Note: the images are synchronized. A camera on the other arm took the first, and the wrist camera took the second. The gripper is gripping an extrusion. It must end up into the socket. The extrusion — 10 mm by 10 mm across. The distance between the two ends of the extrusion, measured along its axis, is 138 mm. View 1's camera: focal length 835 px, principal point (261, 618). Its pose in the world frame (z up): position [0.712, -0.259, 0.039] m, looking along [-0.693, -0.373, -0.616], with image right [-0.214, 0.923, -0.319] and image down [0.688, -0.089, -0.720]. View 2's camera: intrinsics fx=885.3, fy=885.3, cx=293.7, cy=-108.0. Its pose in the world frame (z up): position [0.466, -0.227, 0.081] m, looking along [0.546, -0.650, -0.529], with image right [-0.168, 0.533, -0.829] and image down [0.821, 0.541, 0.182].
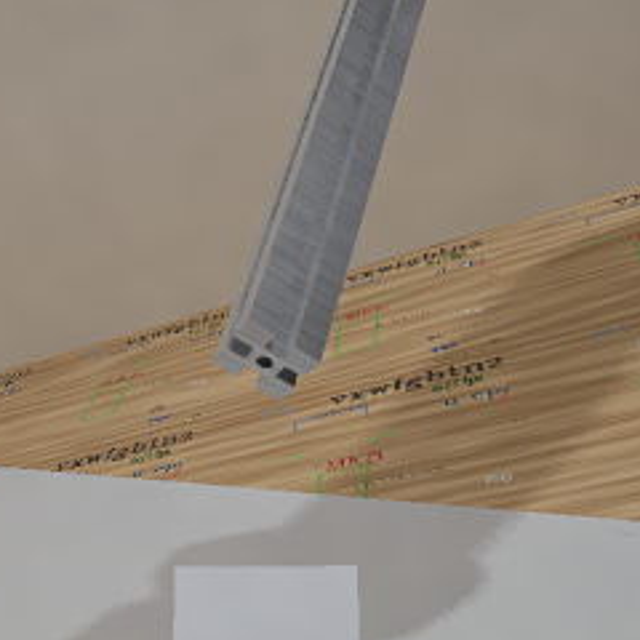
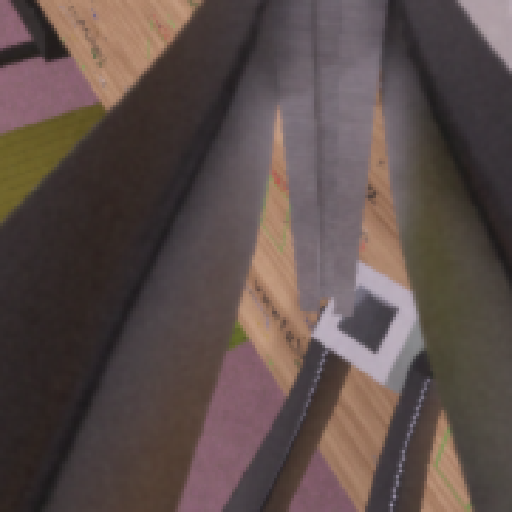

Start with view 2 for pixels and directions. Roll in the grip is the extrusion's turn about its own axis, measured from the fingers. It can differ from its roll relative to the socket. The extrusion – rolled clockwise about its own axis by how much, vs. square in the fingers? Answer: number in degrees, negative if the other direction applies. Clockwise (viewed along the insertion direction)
4.0

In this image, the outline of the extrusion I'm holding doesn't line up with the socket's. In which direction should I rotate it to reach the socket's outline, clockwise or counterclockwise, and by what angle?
Clockwise, 27.5°.

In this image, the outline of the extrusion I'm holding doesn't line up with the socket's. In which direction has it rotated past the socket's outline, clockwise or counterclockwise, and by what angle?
Counterclockwise, 27.5°.
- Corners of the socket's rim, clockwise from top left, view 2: (359, 283), (399, 308), (376, 354), (336, 327)
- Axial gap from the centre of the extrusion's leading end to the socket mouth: 28.6 mm
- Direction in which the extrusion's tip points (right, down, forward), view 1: [-0.25, 0.89, -0.37]
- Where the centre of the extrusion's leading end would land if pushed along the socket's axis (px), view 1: (265, 589)
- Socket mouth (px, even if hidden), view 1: (266, 589)
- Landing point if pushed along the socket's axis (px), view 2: (367, 318)
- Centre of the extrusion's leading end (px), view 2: (328, 286)
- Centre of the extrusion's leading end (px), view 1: (264, 362)

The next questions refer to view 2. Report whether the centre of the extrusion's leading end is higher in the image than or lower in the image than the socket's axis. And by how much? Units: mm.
0.0 mm
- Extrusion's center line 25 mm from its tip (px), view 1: (312, 215)
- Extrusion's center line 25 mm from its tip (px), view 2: (328, 249)
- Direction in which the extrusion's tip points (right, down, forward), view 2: [0.03, 0.61, 0.80]
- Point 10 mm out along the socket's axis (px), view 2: (354, 307)

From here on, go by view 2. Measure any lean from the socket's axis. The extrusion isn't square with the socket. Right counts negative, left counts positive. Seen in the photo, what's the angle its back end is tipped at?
-17.6°

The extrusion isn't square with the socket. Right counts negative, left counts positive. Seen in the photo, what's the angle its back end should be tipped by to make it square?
17.6°
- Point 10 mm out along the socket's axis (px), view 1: (265, 506)
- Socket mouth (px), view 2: (367, 318)
